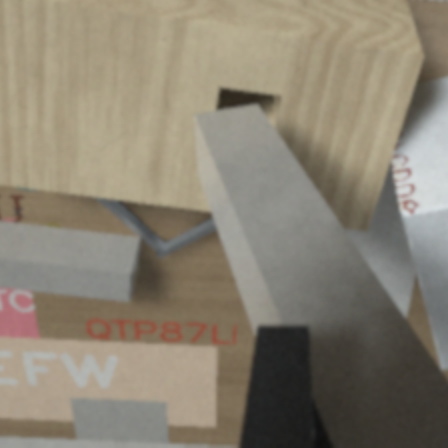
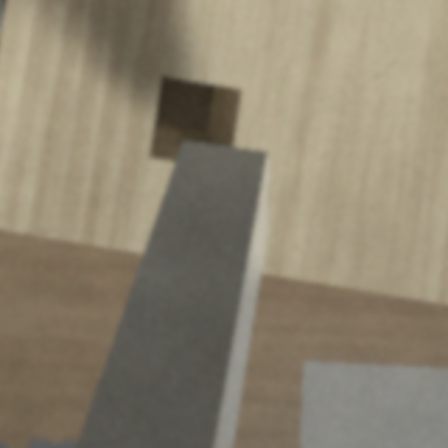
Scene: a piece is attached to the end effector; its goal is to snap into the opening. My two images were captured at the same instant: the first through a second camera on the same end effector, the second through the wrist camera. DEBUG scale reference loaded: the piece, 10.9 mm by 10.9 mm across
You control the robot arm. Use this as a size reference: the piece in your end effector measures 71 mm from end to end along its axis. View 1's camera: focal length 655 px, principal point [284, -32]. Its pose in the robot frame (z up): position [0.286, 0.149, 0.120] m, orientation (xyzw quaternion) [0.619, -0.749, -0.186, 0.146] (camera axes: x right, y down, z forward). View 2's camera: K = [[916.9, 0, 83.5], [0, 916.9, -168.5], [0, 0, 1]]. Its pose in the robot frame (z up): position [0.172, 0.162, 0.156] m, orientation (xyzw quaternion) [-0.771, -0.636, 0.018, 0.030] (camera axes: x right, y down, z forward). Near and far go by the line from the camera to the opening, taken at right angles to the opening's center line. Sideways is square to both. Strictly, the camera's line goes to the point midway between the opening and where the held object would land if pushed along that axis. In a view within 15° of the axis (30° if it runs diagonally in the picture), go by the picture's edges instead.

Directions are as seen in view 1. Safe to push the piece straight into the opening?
No. Swing the piece's back end 15° to the left and 19° further from the camera, pivoting on its tip. Twist it 10° clockwise, as seen from its back end. Move the piece 3 mm to the right and 4 mm further from the camera. Then push it straight in.

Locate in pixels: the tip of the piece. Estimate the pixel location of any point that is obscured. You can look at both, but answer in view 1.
[227, 137]

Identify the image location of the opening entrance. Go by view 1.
[246, 115]

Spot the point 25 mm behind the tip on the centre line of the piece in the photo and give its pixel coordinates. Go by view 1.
[265, 214]

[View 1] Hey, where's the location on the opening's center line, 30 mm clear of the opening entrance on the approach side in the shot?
[233, 249]

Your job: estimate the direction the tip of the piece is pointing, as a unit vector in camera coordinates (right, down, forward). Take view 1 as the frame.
[-0.29, -0.16, 0.94]

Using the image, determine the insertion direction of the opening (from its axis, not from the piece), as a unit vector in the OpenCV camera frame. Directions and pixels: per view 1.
[0.01, -0.46, 0.89]

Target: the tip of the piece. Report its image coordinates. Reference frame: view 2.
[225, 180]

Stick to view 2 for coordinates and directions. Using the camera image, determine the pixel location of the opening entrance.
[195, 123]

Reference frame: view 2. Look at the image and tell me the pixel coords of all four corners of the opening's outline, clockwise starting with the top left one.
[161, 75], [242, 89], [229, 171], [148, 158]

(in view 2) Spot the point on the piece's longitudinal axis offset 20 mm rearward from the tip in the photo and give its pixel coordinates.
[199, 286]

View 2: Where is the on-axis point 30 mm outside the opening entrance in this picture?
[232, 191]

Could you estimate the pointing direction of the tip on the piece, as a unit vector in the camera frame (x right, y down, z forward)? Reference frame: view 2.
[0.29, -0.22, 0.93]

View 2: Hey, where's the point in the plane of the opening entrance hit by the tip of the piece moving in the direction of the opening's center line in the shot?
[212, 156]

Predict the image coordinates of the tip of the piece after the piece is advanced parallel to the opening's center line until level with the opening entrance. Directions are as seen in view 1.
[232, 96]
